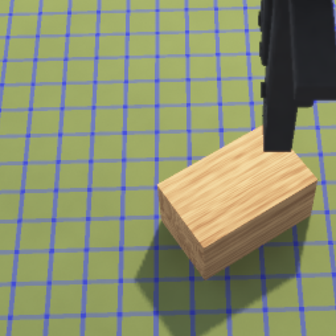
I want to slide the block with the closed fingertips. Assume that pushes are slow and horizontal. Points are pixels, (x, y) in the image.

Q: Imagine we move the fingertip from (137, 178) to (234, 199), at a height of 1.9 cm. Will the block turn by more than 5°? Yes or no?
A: Yes
